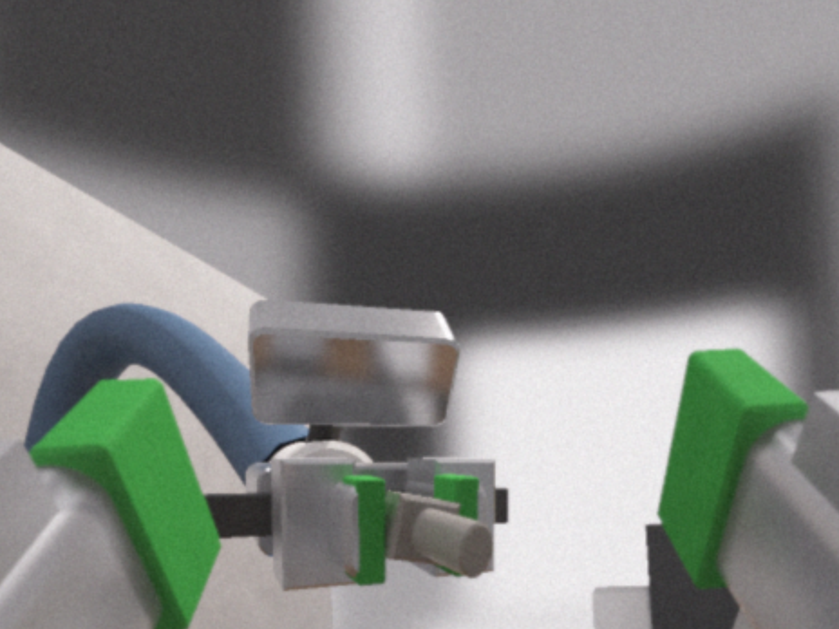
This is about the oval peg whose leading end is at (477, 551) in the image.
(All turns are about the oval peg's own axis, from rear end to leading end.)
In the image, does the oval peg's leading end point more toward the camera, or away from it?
Toward
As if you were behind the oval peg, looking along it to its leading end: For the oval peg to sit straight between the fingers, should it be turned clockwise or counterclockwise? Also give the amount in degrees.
Clockwise, 11°
